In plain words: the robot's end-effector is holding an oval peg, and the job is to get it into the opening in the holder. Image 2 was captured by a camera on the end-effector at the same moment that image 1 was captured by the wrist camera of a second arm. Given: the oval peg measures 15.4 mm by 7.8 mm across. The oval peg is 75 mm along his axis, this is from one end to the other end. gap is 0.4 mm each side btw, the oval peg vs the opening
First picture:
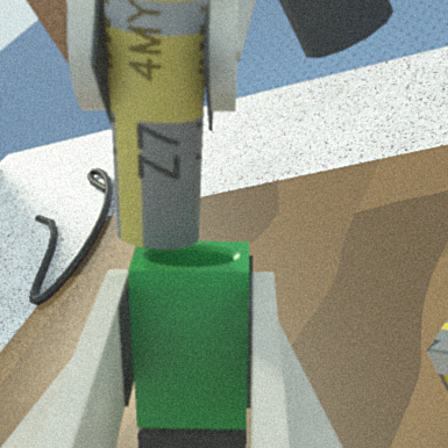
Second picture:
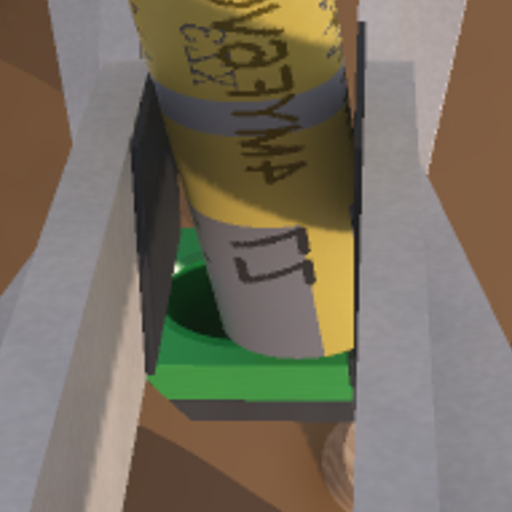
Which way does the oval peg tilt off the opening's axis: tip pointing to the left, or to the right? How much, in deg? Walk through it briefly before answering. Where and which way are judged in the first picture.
Tip at (158, 239)
30 mm back along its center line: (157, 99)
If it were straight, that would be at (152, 77)
The difference has a component of 5.3 px to the right
At about 6.04 px/mm, that's 5.3 / 6.04 = 0.9 mm
Its back end leans asin(0.9 / 30) = 2° that way, so its tip points to the left
Answer: Left, 2°
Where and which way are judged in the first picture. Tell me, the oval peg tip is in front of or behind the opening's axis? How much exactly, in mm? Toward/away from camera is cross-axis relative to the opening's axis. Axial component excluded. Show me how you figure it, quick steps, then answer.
Tip at (158, 239), opening at (191, 255)
Gap along the axis ≈ 1.7 mm
Pushed straight in, it lands at (158, 247)
Its miss has a component of 8.3 px away from the viewer
Scale that way ≈ 2.14 px/mm
Offset = 8.3 / 2.14 = 3.9 mm
Answer: Behind, 3.9 mm
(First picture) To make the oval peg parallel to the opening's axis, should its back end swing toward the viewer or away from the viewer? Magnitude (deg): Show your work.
If it were straight, the oval peg would be seen about 67° from end-on
It's seen about 49° from end-on
Its back end leans 67 - 49 = 18° toward the viewer, so its tip points away from the viewer
Answer: Away, 18°
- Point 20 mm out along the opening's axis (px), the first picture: (189, 150)
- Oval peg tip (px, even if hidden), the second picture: (302, 327)
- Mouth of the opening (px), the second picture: (240, 296)
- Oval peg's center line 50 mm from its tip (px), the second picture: (242, 47)
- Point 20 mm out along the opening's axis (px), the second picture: (224, 262)
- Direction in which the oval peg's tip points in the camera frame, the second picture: [0.05, 0.53, 0.85]
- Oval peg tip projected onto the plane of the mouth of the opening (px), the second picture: (303, 329)
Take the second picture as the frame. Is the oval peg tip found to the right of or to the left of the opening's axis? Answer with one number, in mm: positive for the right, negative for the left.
+6.3
